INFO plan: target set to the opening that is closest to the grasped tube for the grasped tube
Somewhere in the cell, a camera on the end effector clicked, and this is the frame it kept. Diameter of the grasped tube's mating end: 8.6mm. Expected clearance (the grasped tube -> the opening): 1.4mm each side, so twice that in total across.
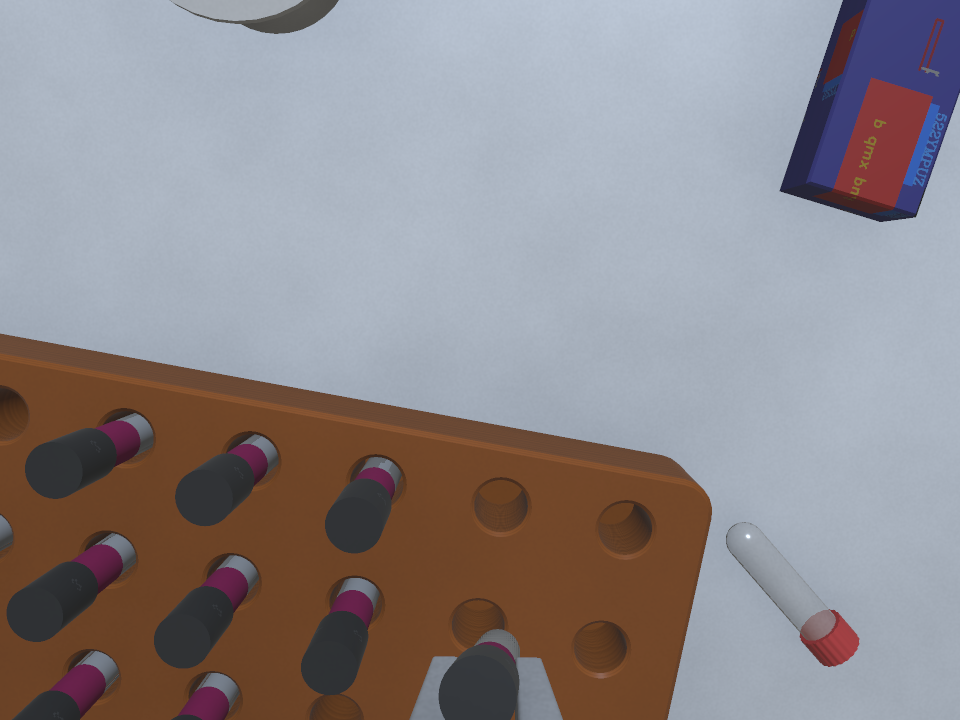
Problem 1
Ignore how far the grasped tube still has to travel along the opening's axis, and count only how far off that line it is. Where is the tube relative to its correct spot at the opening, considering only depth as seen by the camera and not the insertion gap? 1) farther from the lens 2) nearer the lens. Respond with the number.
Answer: 2

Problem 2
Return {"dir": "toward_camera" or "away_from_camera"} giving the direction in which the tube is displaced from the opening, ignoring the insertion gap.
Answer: {"dir": "toward_camera"}

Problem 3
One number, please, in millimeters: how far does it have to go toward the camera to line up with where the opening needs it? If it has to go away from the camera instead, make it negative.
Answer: -3.8 mm

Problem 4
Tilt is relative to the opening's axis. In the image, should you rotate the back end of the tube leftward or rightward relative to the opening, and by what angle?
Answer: Rightward, 3.7°

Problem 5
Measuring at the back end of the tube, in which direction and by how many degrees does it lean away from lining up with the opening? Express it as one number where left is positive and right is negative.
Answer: +3.7°

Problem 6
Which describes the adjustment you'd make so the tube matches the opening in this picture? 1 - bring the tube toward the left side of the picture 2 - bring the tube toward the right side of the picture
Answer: 1

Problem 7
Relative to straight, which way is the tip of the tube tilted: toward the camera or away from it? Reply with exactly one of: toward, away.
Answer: away
